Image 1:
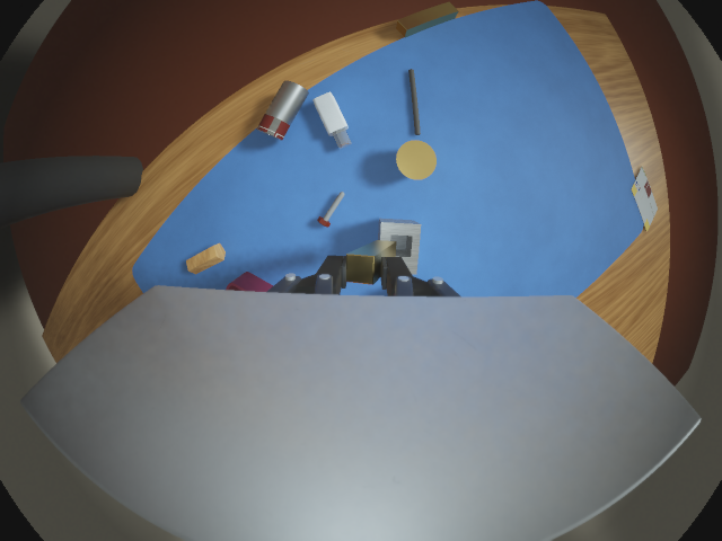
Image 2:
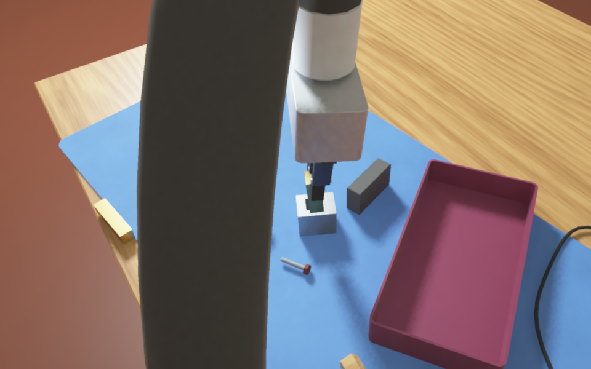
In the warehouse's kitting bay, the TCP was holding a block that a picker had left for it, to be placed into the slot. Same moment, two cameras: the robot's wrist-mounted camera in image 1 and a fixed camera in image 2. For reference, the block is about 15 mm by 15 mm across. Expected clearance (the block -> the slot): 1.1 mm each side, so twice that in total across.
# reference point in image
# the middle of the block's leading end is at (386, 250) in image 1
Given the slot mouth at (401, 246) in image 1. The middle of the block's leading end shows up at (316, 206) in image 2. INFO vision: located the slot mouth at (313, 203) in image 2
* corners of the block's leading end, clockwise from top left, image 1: (377, 240), (395, 241), (394, 260), (376, 258)
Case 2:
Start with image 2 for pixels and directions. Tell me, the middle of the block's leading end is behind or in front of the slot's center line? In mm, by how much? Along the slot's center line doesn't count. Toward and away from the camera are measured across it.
12 mm in front
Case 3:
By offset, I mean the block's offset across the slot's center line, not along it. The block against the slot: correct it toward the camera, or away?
away
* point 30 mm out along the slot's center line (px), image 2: (312, 184)
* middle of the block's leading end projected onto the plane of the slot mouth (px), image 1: (385, 248)
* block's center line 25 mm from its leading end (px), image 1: (378, 256)
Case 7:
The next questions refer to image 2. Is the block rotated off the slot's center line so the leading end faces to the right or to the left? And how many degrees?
1.9° right
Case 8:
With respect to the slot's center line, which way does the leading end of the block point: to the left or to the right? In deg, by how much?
1.9° right
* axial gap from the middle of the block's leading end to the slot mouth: 9 mm
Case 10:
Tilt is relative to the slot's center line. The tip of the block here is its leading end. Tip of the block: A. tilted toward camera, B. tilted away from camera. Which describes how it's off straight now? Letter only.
B
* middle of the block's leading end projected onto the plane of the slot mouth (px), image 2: (316, 212)
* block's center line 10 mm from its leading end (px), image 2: (315, 202)
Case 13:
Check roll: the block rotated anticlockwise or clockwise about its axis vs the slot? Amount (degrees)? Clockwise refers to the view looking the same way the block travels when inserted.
1.0° anticlockwise
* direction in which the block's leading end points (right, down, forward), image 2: [0.09, 0.46, 0.88]
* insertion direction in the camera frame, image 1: [0.02, -0.29, 0.96]
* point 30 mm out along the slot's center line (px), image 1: (406, 255)
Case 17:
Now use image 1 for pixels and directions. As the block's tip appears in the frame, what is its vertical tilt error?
Tip tilted down
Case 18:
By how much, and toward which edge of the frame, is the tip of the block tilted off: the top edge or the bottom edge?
3.4° toward the bottom edge
